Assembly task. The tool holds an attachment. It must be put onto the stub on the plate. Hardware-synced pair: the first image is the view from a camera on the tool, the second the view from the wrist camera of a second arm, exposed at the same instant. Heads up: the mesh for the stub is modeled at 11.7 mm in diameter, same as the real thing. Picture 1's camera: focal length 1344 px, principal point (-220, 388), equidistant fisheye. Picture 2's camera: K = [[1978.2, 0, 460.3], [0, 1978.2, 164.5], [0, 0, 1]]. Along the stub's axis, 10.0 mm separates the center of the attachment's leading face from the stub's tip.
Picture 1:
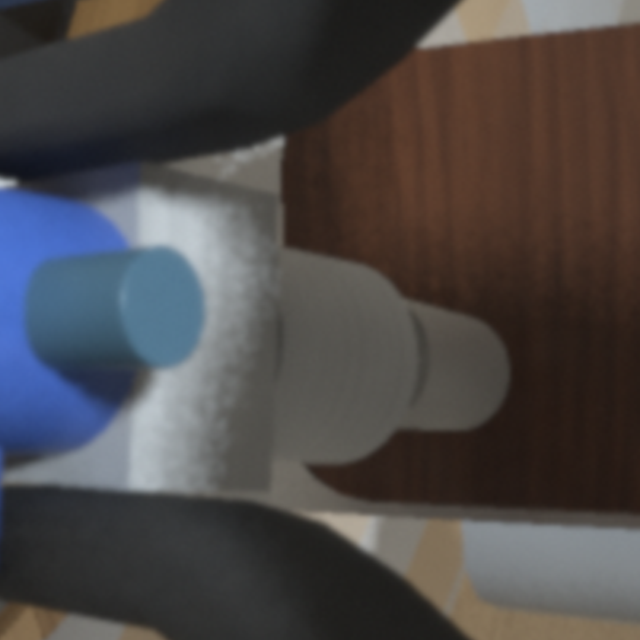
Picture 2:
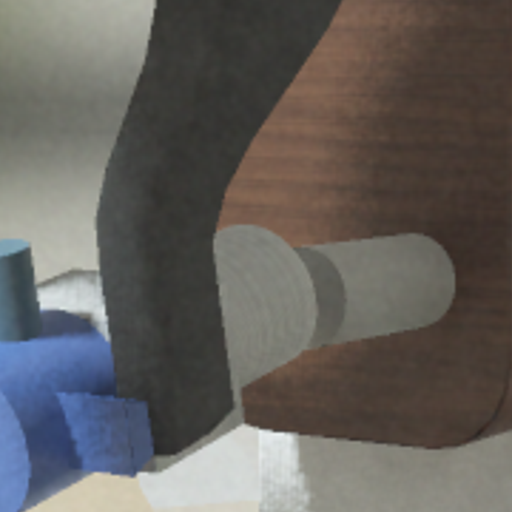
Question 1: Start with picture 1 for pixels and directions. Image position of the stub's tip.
(368, 359)
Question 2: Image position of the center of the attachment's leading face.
(337, 362)
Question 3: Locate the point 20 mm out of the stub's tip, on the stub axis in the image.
(267, 343)
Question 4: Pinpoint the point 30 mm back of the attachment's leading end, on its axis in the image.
(65, 329)
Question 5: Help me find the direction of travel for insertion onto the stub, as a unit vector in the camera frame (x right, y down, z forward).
[0.74, 0.04, 0.67]
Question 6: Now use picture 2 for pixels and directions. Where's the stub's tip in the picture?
(303, 298)
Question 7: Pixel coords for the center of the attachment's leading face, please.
(257, 294)
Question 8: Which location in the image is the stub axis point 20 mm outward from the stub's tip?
(194, 315)
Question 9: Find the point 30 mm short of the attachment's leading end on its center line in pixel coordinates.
(73, 386)
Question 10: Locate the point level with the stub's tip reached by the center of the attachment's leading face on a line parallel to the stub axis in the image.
(309, 286)
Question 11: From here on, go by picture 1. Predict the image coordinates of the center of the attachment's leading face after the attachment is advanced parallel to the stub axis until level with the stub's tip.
(383, 369)
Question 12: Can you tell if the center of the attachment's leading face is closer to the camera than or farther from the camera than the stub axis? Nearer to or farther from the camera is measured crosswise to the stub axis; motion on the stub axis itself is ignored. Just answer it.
closer
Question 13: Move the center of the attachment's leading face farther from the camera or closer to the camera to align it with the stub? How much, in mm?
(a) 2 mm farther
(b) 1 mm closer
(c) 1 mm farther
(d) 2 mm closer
a
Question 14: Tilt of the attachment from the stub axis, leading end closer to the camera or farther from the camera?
closer
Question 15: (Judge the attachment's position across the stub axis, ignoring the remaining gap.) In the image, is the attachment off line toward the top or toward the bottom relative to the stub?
Toward the bottom
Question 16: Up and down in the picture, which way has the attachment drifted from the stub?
Down
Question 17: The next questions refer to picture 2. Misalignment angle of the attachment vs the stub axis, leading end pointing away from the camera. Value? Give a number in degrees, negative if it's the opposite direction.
-3
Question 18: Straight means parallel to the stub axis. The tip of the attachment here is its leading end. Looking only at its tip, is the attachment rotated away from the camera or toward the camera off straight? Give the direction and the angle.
Toward the camera, 3°
